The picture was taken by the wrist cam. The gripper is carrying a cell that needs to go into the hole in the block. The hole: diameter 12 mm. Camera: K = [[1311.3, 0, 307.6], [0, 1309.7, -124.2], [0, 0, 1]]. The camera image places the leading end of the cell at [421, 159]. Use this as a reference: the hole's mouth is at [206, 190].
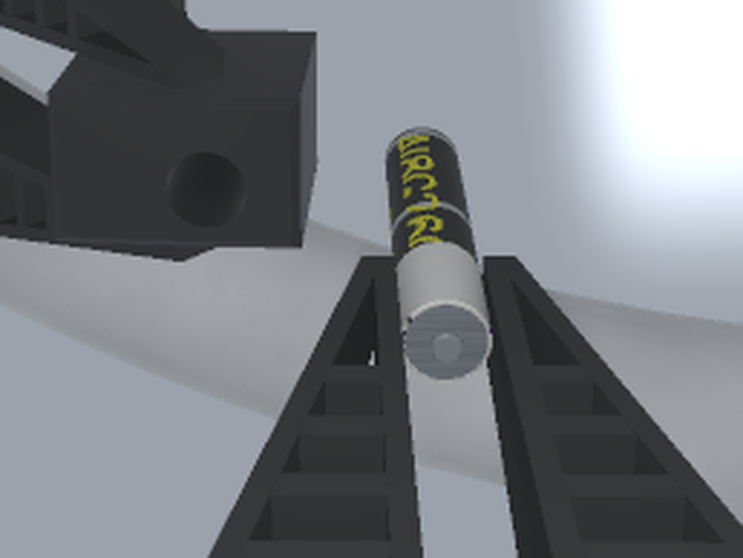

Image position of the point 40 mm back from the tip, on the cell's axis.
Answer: [443, 322]
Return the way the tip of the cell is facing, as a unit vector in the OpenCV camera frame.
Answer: [0.02, -0.26, 0.97]
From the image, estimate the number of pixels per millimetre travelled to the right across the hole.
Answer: 6.8
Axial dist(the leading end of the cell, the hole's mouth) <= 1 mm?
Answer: yes
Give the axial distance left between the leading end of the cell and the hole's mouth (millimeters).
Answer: 0.6 mm
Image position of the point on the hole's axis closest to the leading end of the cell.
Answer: [205, 192]
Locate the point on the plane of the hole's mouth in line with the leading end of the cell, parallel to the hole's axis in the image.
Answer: [421, 157]
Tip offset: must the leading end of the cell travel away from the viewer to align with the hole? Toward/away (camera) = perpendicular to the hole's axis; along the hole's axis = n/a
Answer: yes
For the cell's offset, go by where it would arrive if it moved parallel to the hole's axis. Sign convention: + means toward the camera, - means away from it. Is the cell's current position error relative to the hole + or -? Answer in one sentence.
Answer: The error is +.
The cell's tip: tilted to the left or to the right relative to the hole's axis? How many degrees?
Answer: left, 4 degrees
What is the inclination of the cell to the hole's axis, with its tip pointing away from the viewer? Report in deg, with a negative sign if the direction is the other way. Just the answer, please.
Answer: -3
